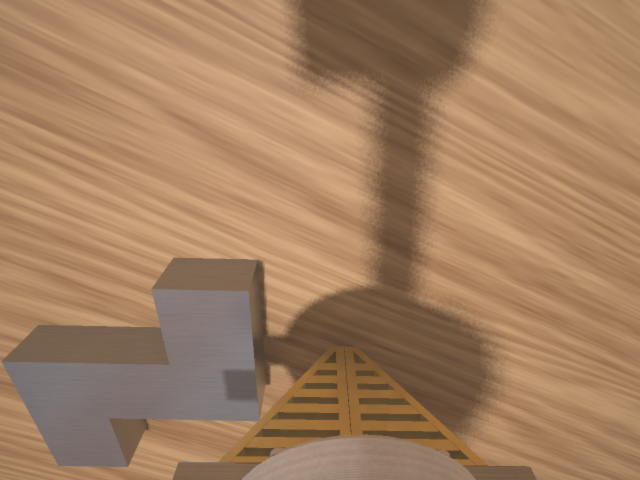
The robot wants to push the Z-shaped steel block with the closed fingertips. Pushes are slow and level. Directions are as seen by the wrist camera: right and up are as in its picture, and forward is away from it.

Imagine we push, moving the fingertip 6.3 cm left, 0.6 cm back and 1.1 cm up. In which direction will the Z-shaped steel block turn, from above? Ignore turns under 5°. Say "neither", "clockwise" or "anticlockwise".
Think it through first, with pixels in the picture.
The push goes from (343, 352) to (160, 326).
In the picture, it goes mostly left.
The center of mass is at (148, 372). Projected to the push's height, it's at (152, 364).
The push's line passes above the center of mass.
Pushing left, above the center of mass, turns it counterclockwise.
Answer: anticlockwise
